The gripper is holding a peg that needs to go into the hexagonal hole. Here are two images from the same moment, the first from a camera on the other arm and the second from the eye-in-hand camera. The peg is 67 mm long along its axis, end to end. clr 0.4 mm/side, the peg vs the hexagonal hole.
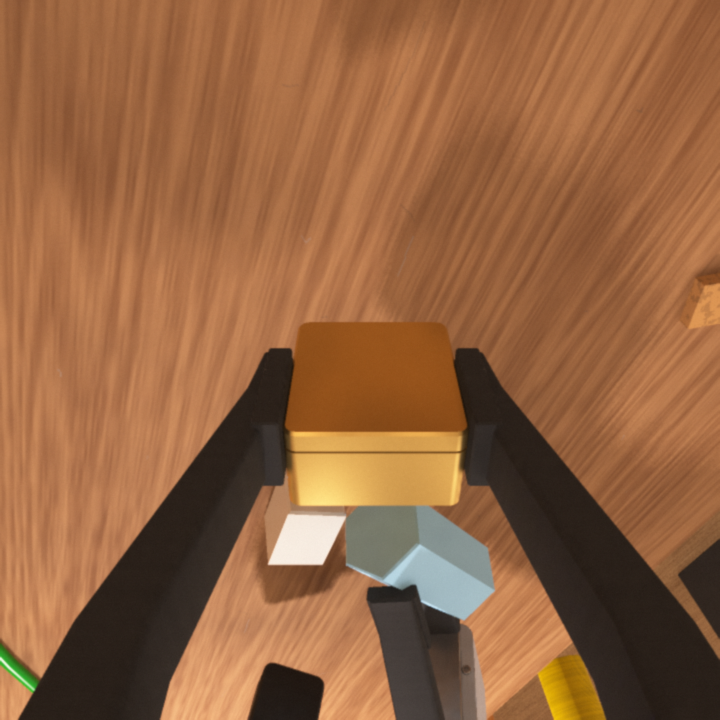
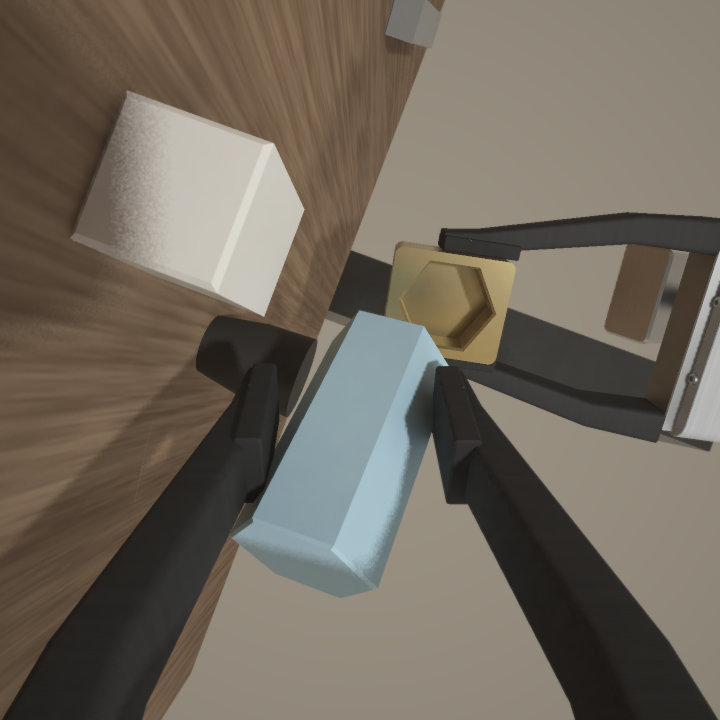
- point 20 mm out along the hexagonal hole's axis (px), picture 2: (451, 317)
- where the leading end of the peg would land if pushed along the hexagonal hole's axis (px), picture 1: (383, 389)
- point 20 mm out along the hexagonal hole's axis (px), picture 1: (372, 487)
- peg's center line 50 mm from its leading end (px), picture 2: (327, 499)
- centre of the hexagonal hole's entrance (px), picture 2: (446, 307)
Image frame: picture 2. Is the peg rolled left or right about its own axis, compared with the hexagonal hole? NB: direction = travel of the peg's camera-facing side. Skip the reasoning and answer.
left
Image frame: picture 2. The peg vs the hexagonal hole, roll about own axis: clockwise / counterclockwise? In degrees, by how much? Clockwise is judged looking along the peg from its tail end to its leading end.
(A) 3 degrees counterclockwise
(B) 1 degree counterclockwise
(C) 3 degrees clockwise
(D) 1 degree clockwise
A
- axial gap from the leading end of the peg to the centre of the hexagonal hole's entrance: 0.069 m
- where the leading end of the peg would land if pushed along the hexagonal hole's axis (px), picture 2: (391, 307)
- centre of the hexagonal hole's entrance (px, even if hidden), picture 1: (372, 438)
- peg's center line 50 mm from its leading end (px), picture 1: (441, 566)
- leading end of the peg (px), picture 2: (391, 354)
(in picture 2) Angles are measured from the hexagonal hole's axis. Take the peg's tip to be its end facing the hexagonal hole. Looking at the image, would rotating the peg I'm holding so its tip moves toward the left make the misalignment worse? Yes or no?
No
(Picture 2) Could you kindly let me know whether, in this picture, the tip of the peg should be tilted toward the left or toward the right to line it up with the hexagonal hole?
The tip should be tilted toward the left.
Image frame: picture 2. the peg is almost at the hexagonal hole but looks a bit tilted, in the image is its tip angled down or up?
its tip is angled up.
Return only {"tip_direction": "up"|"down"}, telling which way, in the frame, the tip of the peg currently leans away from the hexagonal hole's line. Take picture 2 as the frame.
{"tip_direction": "up"}
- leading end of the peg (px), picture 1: (379, 530)
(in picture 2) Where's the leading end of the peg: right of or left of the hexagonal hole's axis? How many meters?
left, 0.023 m
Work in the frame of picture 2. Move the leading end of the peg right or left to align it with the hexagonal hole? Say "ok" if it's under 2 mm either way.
right
